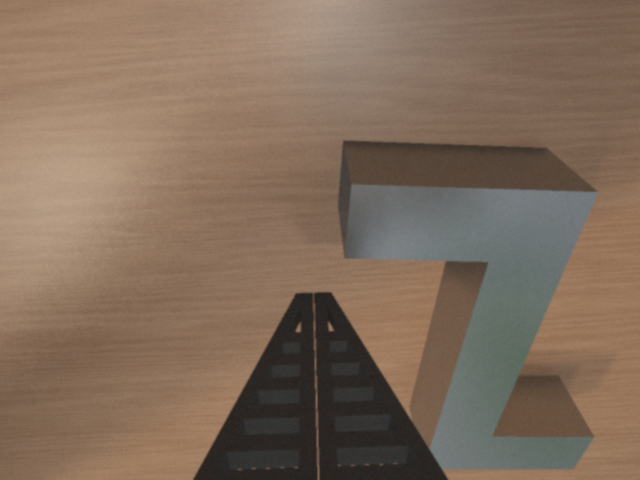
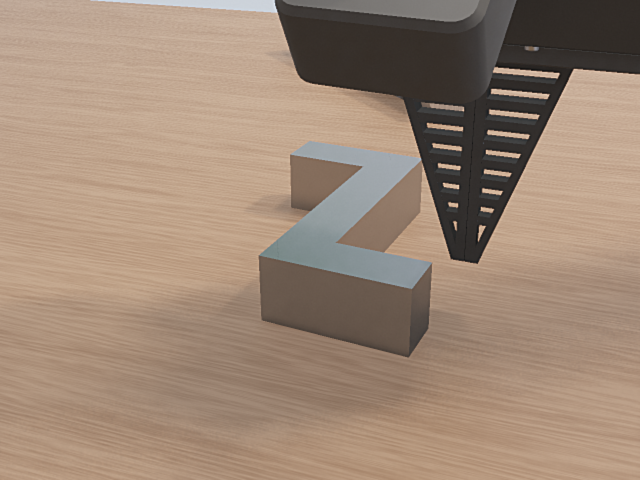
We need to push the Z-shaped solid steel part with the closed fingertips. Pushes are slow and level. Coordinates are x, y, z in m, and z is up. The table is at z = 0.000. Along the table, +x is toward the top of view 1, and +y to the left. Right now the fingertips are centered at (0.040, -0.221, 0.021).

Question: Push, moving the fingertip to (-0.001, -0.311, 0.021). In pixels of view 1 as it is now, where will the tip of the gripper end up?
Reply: (587, 385)

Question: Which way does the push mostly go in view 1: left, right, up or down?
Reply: right

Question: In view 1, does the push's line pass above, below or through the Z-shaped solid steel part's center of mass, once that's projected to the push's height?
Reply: Through it

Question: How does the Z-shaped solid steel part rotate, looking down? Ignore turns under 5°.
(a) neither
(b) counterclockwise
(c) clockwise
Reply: a

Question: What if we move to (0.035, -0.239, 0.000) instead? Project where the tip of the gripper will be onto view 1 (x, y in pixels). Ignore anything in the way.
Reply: (369, 264)

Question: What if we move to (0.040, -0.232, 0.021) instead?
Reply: (353, 297)

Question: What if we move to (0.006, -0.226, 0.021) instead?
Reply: (331, 377)

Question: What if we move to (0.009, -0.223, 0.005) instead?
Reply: (319, 337)

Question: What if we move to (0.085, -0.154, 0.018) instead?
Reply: (11, 140)
